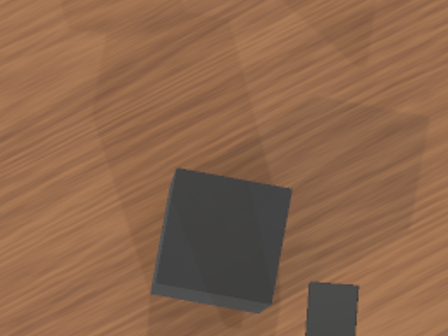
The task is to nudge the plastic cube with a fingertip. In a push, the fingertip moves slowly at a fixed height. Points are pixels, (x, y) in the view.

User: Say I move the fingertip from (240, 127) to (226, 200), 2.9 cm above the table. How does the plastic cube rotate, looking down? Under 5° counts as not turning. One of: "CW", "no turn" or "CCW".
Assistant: no turn
